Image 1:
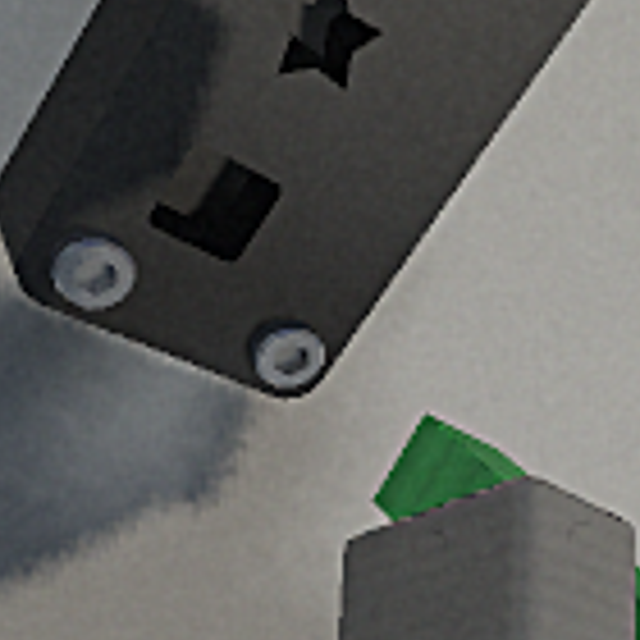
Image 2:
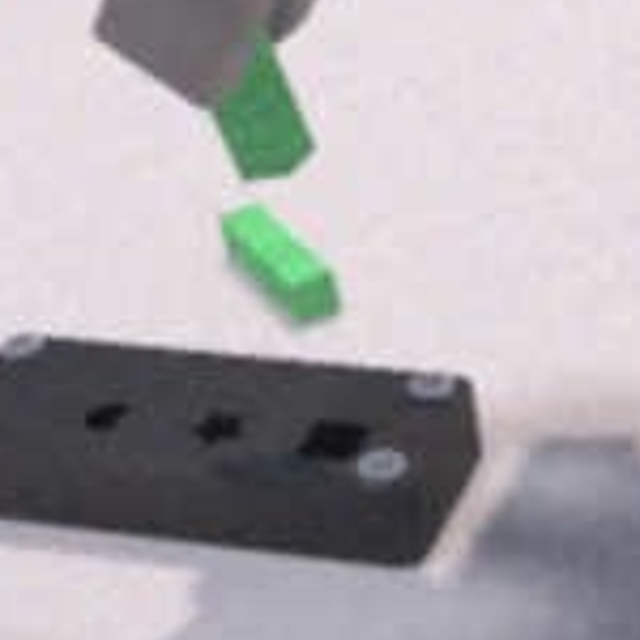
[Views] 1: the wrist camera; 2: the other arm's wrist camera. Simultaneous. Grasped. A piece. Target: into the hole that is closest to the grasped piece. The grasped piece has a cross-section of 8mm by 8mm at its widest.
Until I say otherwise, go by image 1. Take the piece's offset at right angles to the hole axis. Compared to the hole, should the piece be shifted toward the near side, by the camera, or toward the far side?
Toward the near side, 3.4 mm.

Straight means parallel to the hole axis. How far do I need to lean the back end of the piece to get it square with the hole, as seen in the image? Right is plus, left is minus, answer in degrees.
-10.6°

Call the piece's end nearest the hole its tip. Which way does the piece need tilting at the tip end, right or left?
Right

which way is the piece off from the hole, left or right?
right

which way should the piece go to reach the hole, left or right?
left
